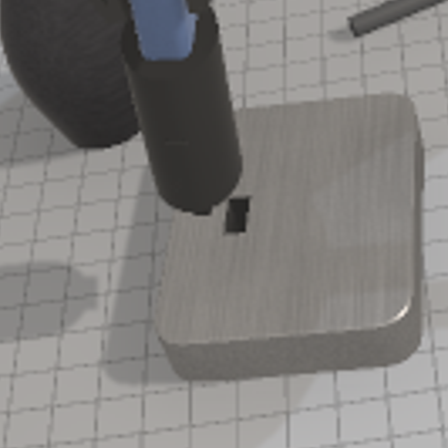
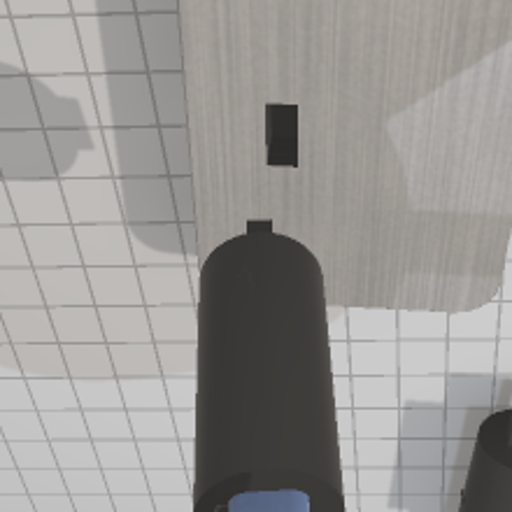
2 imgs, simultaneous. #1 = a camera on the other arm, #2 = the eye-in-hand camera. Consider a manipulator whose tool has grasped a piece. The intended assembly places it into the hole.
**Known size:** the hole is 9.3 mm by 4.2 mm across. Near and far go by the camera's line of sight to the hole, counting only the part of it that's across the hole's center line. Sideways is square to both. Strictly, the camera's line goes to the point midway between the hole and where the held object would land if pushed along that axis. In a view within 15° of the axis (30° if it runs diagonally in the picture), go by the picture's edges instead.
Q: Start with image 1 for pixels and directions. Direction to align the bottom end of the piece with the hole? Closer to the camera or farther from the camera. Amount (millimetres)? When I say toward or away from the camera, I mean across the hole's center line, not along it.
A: 7 mm farther
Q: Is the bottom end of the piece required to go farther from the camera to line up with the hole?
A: Yes
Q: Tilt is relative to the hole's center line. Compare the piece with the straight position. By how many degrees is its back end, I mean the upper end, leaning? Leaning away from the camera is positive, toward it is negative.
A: -10°
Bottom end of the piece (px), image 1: [204, 197]
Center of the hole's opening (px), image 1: [236, 215]
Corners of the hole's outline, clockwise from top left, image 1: [228, 198], [250, 195], [245, 232], [222, 234]
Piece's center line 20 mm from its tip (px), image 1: [186, 118]
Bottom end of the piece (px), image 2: [260, 242]
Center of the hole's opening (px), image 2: [281, 136]
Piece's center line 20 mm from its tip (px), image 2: [264, 367]
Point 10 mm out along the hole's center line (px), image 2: [274, 177]
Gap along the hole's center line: 12 mm
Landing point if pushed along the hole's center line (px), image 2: [270, 187]
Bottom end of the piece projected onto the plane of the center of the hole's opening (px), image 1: [223, 248]
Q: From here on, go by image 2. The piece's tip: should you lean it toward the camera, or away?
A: away
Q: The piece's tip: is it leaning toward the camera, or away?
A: toward
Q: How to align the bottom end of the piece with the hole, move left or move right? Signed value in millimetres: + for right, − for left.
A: 0
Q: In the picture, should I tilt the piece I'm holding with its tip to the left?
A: No
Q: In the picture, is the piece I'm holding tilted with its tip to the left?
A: Yes
